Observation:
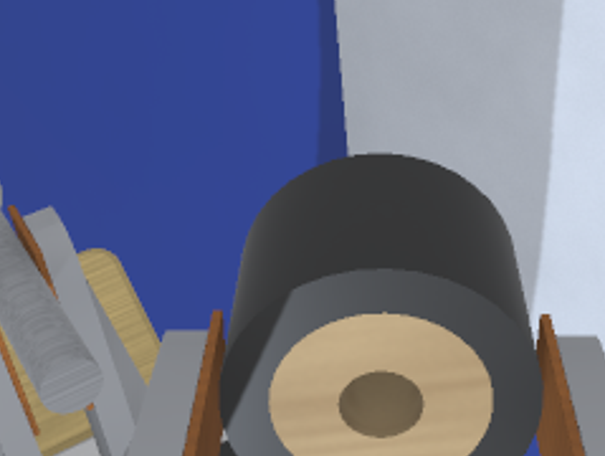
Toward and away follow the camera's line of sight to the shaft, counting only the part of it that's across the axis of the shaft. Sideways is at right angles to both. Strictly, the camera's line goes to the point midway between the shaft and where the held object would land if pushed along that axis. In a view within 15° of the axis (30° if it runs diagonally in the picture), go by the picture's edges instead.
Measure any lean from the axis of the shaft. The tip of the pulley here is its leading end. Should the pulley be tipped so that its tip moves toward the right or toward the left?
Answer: Its tip should move toward the left.

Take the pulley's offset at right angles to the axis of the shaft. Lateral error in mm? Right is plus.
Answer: 32 mm

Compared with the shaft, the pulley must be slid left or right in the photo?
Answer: Left
